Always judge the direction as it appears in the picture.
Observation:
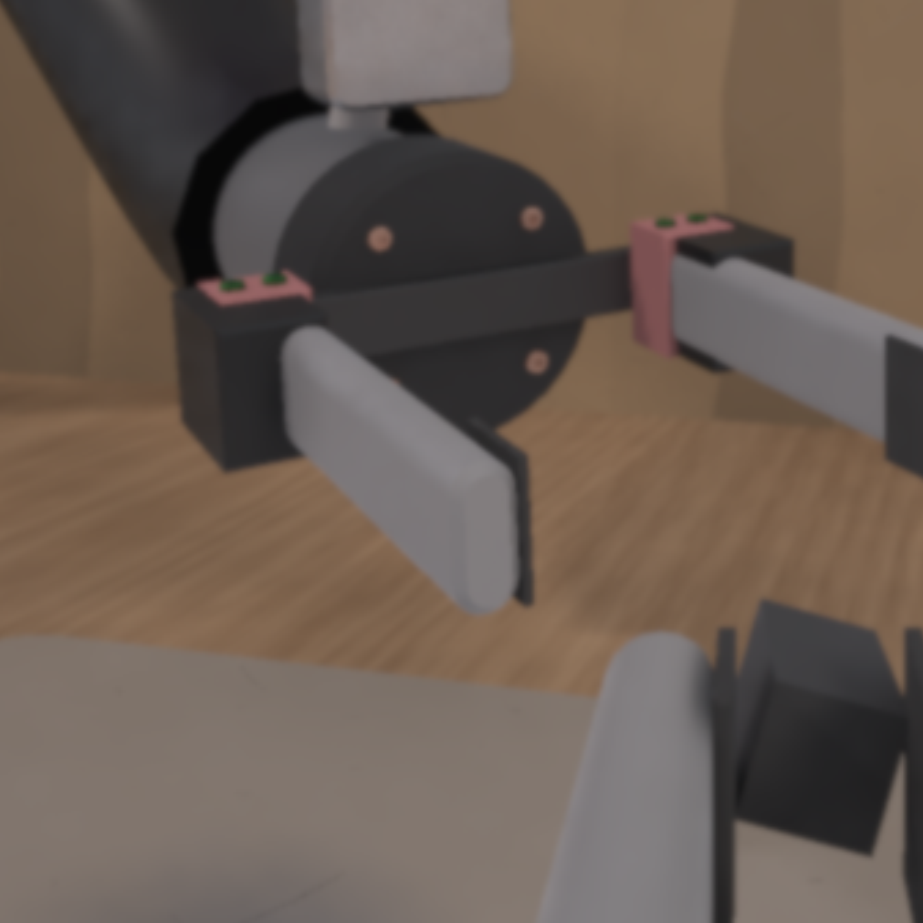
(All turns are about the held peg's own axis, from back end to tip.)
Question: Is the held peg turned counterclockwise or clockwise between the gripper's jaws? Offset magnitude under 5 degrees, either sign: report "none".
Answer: Clockwise
